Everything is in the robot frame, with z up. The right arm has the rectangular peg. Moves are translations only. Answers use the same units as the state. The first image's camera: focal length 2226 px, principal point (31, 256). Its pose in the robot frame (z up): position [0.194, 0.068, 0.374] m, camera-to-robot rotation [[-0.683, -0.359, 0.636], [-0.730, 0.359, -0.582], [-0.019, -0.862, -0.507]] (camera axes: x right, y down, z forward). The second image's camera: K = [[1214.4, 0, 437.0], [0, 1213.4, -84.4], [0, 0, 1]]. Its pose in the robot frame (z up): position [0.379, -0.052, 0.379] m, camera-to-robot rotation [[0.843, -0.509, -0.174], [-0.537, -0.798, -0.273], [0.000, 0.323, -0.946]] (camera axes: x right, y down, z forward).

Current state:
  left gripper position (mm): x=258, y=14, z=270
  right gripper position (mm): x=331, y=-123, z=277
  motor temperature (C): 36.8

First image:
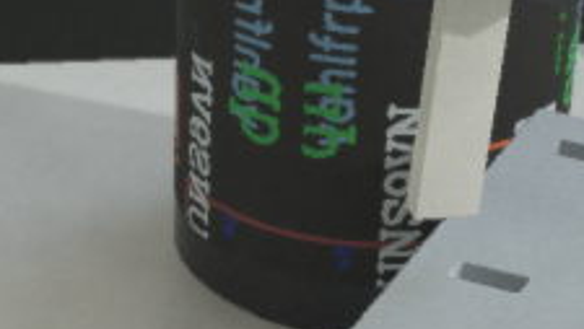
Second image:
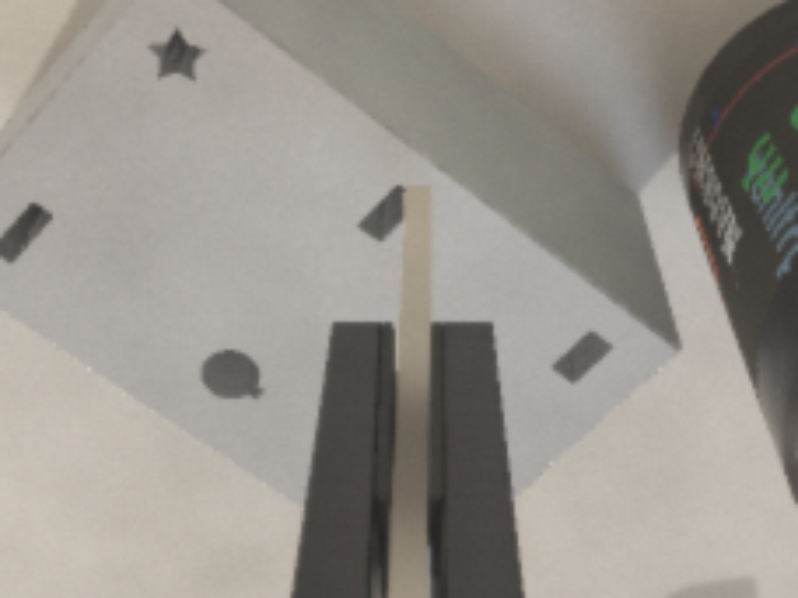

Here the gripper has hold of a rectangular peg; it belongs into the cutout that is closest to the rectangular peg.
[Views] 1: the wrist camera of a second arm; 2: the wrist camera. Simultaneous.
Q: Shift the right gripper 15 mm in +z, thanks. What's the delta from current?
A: x=0, y=0, z=15
